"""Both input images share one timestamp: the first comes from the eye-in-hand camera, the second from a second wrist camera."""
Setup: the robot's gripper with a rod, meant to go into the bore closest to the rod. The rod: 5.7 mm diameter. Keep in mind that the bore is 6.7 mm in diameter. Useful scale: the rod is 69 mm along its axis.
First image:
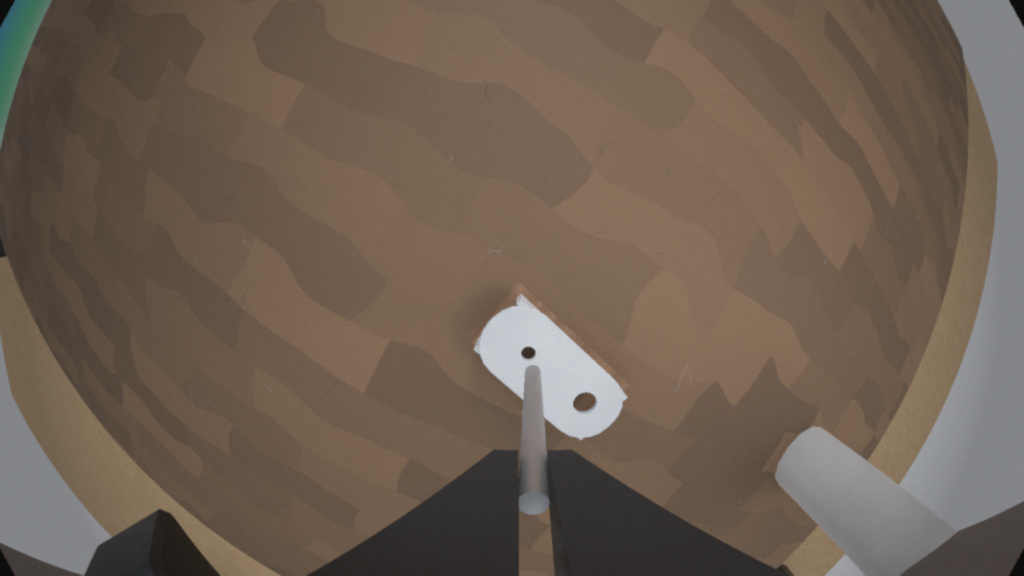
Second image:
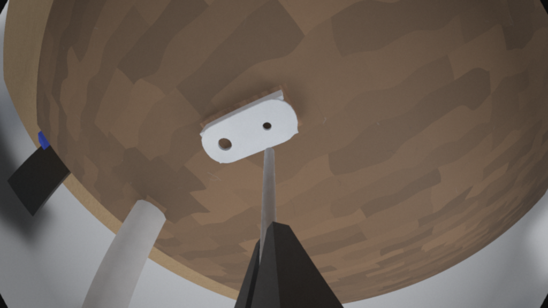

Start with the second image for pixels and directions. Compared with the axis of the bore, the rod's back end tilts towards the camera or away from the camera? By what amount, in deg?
2 degrees towards

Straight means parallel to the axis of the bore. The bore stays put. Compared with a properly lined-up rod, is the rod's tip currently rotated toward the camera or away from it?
The tip is rotated 2° away from the camera.
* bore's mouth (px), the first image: (528, 353)
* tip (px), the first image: (532, 372)
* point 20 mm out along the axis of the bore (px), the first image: (529, 369)
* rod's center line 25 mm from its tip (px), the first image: (533, 402)
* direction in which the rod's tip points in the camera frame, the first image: [0.05, -0.12, 0.99]
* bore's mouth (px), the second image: (267, 126)
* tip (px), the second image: (269, 151)
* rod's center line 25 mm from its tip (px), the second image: (269, 178)
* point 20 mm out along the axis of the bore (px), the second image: (266, 139)
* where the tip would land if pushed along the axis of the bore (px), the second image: (270, 128)
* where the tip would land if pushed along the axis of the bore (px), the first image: (529, 347)

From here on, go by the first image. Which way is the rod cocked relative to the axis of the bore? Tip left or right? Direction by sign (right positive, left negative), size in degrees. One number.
2

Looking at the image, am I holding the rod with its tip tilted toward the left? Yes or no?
No
